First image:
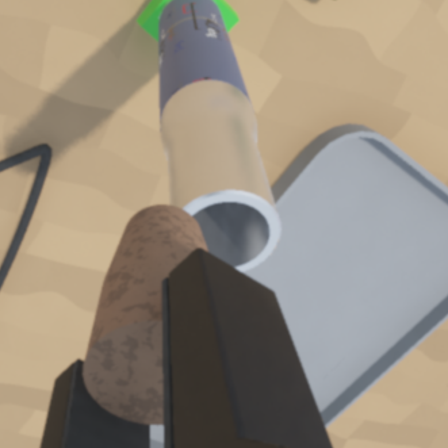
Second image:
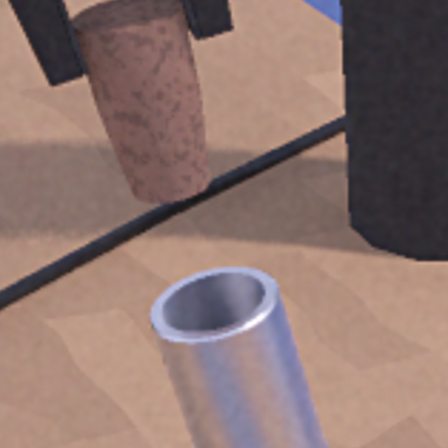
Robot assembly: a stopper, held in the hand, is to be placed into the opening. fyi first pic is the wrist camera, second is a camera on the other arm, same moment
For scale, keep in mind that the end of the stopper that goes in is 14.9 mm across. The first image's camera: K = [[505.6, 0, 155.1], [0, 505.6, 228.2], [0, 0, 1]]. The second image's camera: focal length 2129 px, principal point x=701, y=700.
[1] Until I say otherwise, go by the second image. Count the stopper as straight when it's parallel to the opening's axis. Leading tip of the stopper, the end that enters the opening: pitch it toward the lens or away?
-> Away
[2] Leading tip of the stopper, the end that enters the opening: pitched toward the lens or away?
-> Toward the lens
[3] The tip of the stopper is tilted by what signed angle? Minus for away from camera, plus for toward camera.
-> +6°
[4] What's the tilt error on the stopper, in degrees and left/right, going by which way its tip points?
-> 4° left
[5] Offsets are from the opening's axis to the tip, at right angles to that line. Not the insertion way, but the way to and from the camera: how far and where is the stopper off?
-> 14.8 mm too far from the camera
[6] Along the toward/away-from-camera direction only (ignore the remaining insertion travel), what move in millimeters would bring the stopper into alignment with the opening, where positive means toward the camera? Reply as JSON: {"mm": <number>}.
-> {"mm": 14.8}
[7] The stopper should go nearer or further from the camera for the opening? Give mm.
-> Nearer, 14.8 mm.
